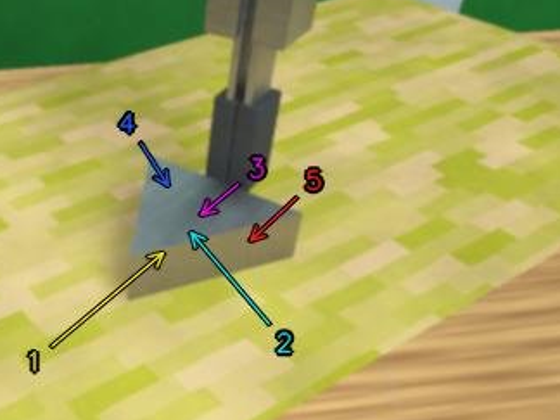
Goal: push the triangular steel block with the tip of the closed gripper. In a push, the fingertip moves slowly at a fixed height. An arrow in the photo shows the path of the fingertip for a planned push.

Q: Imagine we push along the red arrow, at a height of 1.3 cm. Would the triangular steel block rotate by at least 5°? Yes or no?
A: Yes
